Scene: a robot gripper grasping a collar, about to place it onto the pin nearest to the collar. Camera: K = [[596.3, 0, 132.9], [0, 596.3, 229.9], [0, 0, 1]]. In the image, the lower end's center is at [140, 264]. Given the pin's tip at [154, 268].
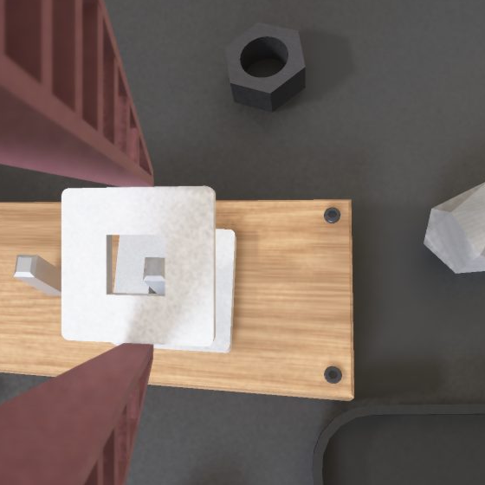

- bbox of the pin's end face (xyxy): [146, 260, 163, 276]
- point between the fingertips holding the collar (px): [140, 264]
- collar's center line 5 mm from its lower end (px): [135, 265]
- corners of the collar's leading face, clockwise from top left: [69, 189], [215, 187], [215, 342], [69, 336]
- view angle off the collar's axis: 14°
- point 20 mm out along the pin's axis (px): [134, 246]
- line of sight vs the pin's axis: 20°
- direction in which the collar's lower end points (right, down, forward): [0.24, 0.00, 0.97]
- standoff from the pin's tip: 16.0 mm
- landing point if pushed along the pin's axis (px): [155, 279]
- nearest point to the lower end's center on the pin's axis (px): [139, 251]
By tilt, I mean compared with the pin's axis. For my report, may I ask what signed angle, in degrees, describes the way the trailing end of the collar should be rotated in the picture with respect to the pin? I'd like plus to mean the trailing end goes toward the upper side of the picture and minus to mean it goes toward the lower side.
+18°
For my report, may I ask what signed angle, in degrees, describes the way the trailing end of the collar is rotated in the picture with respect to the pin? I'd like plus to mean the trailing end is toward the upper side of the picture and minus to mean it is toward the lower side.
-18°
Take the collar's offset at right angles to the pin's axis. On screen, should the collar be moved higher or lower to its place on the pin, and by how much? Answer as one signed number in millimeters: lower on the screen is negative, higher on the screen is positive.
+3.2 mm
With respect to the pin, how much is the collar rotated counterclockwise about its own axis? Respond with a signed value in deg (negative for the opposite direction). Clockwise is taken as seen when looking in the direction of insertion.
1
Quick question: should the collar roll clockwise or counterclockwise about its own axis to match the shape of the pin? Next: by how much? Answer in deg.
clockwise, 1°
